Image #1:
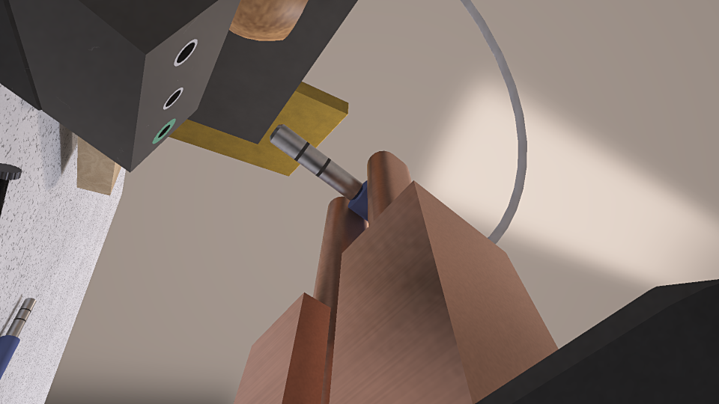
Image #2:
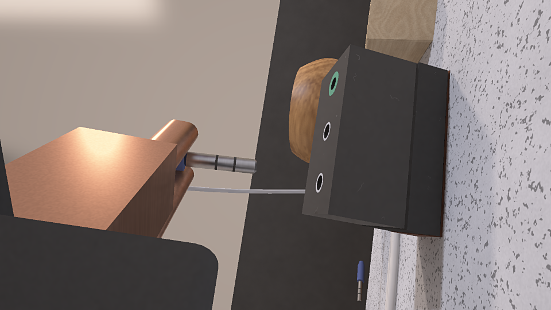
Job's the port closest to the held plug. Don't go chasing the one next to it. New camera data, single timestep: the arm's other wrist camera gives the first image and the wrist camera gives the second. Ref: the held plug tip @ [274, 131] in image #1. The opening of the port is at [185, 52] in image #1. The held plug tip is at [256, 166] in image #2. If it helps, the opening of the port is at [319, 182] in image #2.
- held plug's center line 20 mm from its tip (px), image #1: [331, 173]
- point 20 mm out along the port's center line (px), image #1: [249, 106]
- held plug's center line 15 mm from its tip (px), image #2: [221, 162]
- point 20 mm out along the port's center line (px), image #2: [276, 174]
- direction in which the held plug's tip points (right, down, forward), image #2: [0.98, 0.12, 0.16]
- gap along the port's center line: 29.1 mm
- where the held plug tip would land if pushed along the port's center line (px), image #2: [320, 179]
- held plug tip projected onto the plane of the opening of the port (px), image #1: [184, 55]
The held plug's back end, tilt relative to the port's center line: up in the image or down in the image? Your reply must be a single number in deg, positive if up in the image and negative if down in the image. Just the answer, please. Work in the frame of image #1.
3
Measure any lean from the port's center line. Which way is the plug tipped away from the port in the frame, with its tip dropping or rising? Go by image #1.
dropping
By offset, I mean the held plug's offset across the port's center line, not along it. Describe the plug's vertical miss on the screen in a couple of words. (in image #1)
Too far down
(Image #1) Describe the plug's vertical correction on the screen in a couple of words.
Move it up
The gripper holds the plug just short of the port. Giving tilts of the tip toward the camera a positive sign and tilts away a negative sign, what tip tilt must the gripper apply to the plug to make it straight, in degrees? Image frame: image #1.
+4°
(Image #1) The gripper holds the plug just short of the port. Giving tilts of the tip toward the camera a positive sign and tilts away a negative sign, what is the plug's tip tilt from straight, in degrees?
-4°
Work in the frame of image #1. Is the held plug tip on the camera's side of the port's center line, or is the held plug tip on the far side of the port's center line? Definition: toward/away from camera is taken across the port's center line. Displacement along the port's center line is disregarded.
far side
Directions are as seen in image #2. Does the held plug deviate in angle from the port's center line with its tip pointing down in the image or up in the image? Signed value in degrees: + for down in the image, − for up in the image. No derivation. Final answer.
-5
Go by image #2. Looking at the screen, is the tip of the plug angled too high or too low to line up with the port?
Too high
